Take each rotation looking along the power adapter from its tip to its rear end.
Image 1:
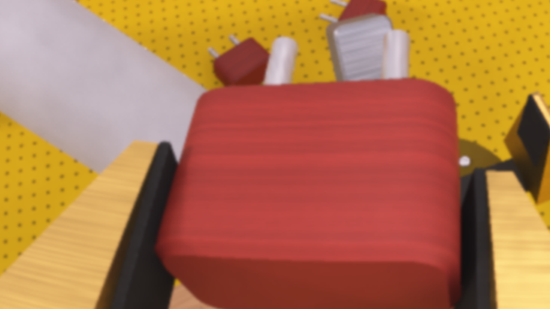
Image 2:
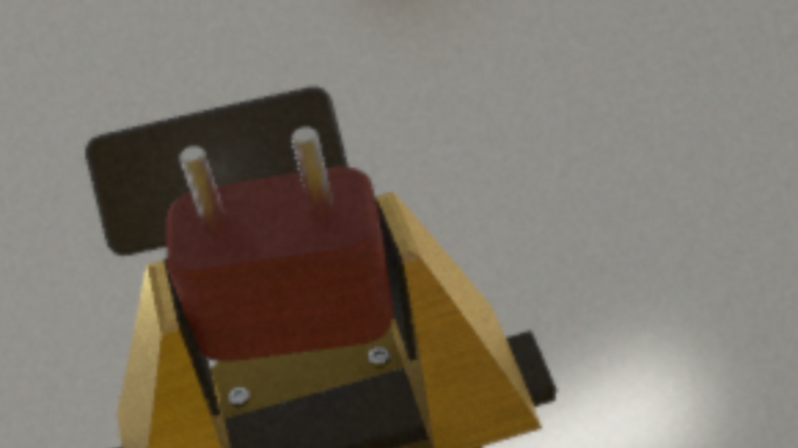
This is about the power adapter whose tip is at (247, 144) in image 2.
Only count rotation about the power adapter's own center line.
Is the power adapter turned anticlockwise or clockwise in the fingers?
Clockwise
